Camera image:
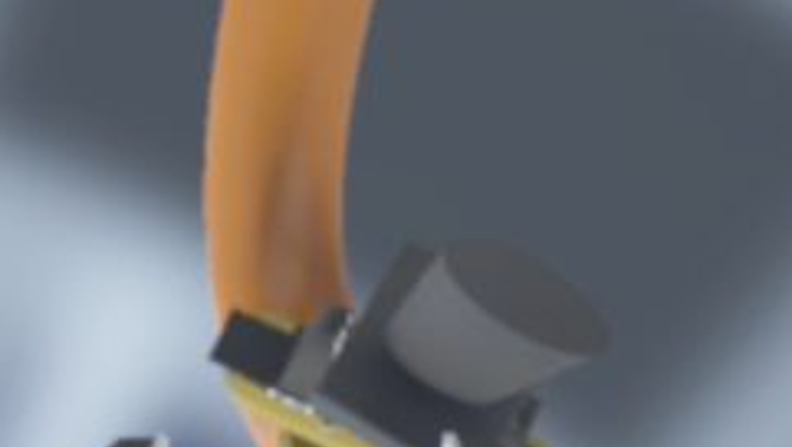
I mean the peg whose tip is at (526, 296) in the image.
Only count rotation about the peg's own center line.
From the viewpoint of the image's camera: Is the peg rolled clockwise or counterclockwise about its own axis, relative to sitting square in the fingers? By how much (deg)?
6° clockwise
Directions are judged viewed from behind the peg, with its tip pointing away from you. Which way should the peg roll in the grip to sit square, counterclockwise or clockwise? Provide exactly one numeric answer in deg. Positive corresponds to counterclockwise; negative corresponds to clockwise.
-6
